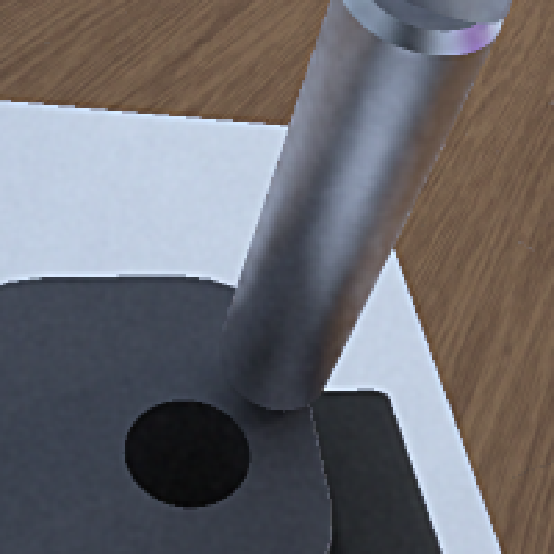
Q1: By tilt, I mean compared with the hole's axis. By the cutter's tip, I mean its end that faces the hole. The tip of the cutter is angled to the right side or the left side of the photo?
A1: It is angled to the left side.
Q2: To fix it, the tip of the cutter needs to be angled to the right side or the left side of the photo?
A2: It needs to be angled to the right side.
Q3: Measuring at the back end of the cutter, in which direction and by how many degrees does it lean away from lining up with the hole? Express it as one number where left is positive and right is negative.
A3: -8°
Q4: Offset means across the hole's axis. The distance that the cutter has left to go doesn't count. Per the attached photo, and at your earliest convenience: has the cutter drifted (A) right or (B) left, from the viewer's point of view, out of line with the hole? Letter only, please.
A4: A
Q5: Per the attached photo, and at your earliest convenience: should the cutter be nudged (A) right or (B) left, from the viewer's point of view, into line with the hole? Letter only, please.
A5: B
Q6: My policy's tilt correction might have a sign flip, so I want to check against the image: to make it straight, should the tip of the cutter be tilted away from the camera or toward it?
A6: The tip should be tilted toward the camera.
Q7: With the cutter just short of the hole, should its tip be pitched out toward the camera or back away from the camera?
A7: Out toward the camera
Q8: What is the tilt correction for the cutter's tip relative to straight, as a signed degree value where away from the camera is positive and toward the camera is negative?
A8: -14°
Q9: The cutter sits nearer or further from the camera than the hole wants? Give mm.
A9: Further, 7.4 mm.
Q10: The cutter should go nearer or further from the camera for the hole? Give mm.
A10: Nearer, 7.4 mm.
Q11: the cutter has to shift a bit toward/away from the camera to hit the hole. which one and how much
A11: toward, 7.4 mm
